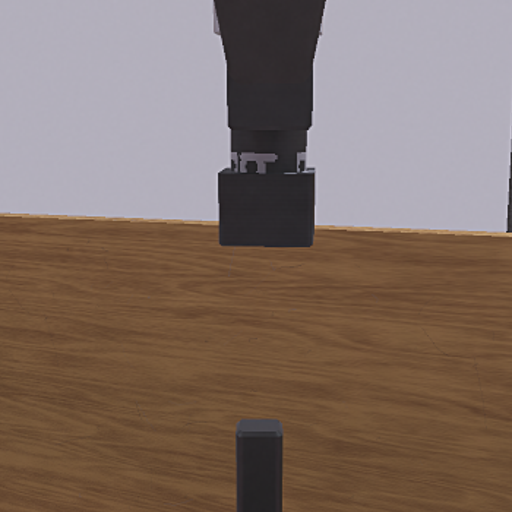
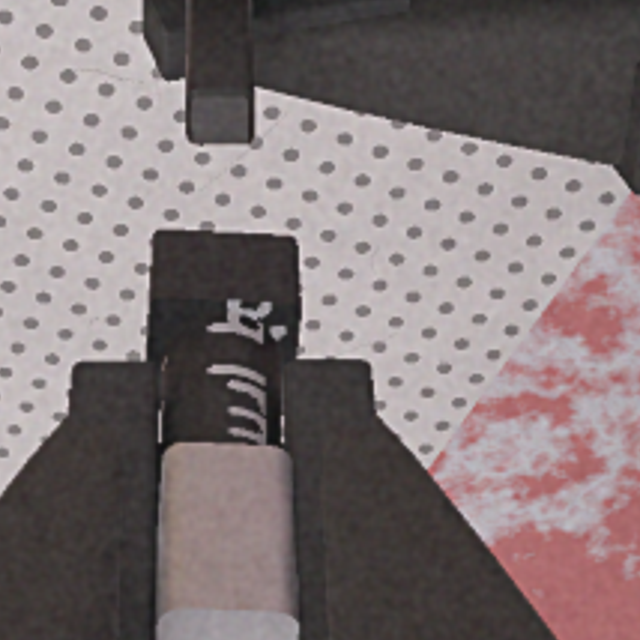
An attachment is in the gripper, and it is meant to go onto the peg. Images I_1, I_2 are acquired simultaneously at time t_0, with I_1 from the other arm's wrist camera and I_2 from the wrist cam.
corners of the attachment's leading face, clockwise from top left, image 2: (152, 225), (299, 233), (286, 343), (145, 336)
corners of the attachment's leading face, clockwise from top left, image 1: (227, 233), (314, 234), (312, 247), (218, 246)
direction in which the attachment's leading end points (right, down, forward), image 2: [-0.01, -0.58, 0.81]
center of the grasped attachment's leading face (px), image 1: (268, 240)
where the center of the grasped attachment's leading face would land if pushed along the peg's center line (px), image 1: (267, 424)
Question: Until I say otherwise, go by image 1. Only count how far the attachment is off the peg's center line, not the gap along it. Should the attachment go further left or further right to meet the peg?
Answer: left
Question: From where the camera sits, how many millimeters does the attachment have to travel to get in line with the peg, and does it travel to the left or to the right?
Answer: 1 mm, to the left
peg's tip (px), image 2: (220, 121)
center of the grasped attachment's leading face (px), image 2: (220, 285)
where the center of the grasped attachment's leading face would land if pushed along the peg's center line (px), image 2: (219, 110)
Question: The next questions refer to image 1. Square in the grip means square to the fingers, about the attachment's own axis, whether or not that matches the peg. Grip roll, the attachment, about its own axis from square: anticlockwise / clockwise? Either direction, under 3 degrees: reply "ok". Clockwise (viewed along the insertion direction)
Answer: clockwise
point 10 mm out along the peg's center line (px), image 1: (259, 358)
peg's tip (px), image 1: (259, 424)
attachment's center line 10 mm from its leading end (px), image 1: (268, 164)
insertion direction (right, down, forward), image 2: [-0.01, -0.58, 0.81]
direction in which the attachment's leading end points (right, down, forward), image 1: [0.00, 0.95, 0.33]
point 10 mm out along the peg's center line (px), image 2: (220, 181)
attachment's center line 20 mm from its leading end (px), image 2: (222, 450)
